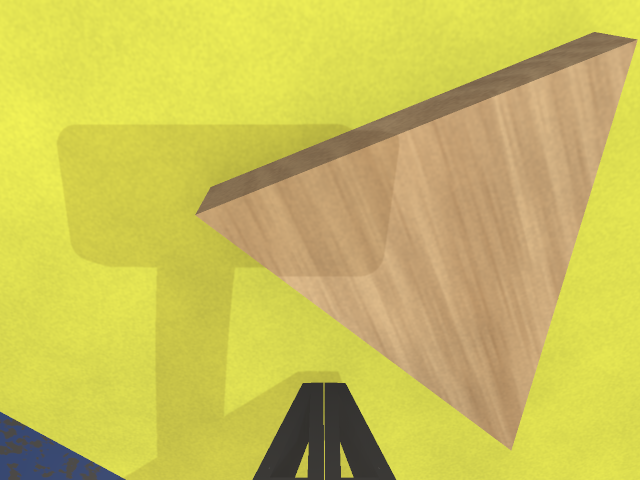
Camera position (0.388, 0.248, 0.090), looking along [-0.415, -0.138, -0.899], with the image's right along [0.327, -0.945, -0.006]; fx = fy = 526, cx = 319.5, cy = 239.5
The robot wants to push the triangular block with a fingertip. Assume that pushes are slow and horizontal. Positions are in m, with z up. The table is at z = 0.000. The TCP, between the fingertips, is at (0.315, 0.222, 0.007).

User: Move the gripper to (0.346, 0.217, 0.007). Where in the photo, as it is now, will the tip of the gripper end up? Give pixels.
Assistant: (406, 286)

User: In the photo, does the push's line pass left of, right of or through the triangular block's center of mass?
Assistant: Through it

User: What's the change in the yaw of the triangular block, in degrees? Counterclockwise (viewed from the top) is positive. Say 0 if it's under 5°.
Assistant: 0
